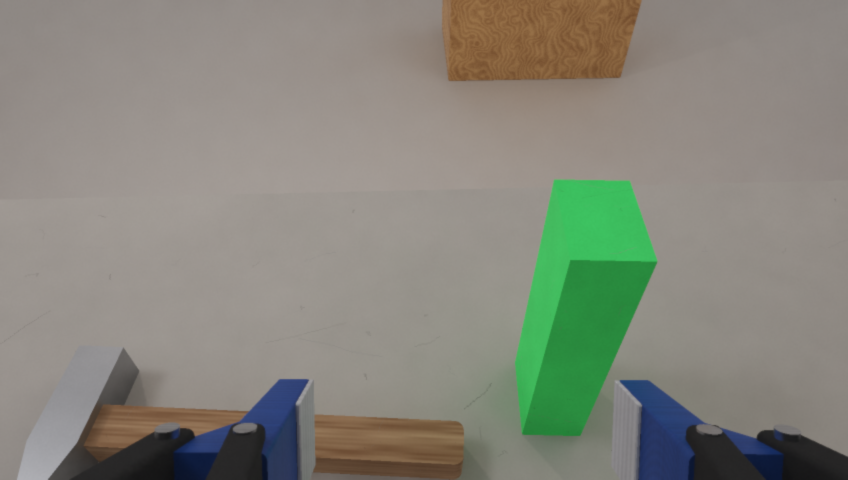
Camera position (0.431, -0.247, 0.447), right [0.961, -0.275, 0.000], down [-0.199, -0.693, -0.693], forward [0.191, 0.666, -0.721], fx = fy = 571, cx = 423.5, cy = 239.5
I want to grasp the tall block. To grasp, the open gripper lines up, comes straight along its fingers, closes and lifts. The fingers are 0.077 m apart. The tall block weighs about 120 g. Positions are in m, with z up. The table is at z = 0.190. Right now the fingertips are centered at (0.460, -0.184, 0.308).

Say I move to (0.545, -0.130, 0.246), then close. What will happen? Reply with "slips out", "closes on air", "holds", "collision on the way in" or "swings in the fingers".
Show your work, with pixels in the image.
Open fingertips: (513, 323) and (693, 324)
Their height above the table: 0.056 m
Way in: clear.
The fingers overlap it by 0.041 m from their tips.
Width at the pads: 0.034 m
Once gripped, the pads press on it head-on.
Weight: about 120 g
Center of mass: (568, 324)
The pads can hold that.
Answer: holds

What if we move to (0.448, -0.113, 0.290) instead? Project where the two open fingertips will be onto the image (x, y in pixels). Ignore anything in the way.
(259, 275) and (473, 276)

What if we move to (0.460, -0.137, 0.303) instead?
(295, 296) and (535, 297)
